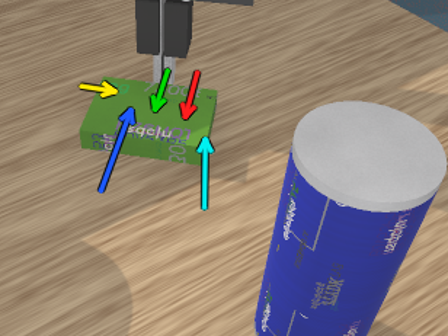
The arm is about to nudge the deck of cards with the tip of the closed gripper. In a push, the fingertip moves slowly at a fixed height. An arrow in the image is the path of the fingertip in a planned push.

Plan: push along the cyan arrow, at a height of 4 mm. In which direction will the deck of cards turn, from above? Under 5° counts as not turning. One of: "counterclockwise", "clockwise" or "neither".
counterclockwise
